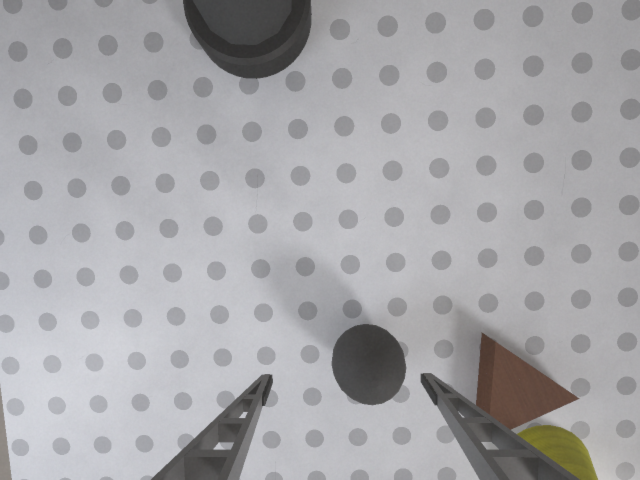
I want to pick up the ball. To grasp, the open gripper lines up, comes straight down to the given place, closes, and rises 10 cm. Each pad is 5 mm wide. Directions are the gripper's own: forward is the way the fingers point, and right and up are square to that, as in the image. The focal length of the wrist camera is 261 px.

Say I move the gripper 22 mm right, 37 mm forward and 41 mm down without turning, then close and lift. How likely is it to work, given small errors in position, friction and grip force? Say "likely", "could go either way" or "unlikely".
unlikely

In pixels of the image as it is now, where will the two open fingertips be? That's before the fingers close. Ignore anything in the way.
(314, 402) and (431, 402)

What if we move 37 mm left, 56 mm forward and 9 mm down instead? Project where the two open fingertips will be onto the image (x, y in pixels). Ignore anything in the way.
(240, 348) and (346, 347)

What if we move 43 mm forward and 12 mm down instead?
(285, 360) and (398, 359)
